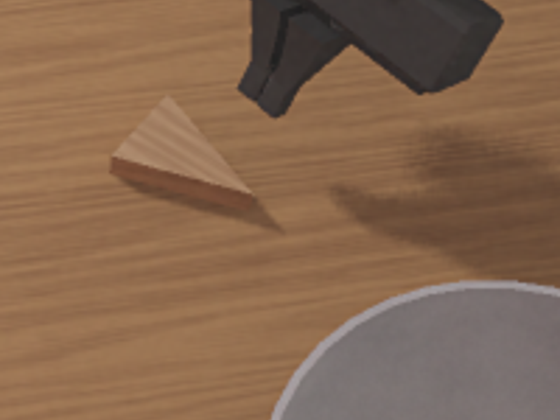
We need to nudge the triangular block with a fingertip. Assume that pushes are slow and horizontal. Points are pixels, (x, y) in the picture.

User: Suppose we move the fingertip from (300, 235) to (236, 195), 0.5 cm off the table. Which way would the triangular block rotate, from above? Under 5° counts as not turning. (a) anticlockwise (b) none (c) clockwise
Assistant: b

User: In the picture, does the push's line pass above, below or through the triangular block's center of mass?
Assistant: Through it

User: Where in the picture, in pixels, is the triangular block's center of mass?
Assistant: (175, 156)

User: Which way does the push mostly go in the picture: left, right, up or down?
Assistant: left
